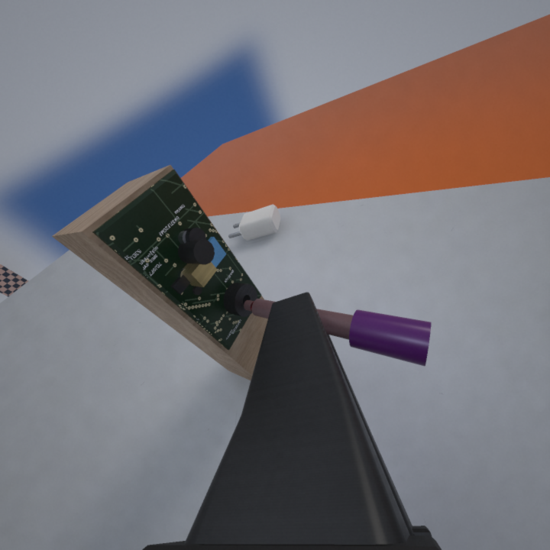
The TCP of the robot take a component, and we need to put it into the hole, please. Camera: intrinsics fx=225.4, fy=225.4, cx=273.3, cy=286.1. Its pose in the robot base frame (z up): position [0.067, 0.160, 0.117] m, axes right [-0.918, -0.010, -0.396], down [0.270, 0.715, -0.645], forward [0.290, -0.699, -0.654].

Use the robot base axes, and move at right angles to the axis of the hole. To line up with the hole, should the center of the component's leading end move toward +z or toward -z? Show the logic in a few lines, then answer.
Move toward the bottom of the picture ≈ -1.8 mm, along [0.40, 0.77, -0.50]
Move away from the viewer ≈ -0.2 mm, along [-0.23, -0.45, -0.86]
z: -1.8 × -0.5 + -0.2 × -0.86 = 1.1 mm
Answer: +z
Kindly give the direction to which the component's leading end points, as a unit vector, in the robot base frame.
[0.89, -0.46, 0.04]
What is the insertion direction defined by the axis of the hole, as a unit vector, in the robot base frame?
[0.89, -0.46, 0.00]
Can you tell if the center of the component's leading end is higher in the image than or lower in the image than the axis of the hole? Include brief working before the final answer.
Leading end at [247, 304], hole at [246, 300]
Gap along the axis ≈ 0.4 mm
Pushed straight in, it lands at [246, 304]
Its miss has a component of 4.4 px toward the bottom of the picture
Scale that way ≈ 2.49 px/mm
Offset = 4.4 / 2.49 = 1.8 mm
Answer: lower
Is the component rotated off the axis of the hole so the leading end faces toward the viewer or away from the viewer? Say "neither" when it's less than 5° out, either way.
neither
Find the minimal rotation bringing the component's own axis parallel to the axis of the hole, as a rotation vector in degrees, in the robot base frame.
[1, 2, 0]
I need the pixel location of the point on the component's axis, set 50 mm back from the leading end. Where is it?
[382, 334]
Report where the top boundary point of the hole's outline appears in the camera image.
[247, 295]
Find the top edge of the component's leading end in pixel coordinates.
[248, 300]
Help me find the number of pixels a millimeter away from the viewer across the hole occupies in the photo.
1.7
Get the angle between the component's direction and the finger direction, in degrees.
60°
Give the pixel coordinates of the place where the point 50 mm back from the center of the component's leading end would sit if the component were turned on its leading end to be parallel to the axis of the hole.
[382, 330]
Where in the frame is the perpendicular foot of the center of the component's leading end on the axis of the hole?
[247, 300]
